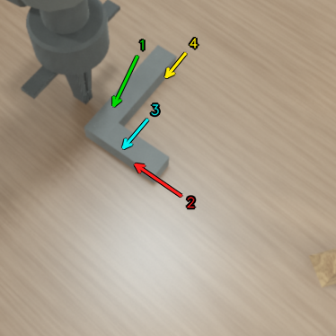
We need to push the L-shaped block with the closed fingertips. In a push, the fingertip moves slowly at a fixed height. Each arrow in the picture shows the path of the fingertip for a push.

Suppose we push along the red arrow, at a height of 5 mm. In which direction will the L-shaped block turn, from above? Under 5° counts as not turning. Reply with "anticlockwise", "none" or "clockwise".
clockwise
